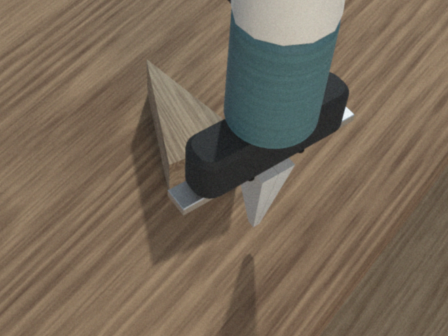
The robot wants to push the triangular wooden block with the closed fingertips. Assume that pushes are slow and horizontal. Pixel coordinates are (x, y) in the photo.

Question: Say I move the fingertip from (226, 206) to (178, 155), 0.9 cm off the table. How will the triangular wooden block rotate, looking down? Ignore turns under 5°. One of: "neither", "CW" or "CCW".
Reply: CW
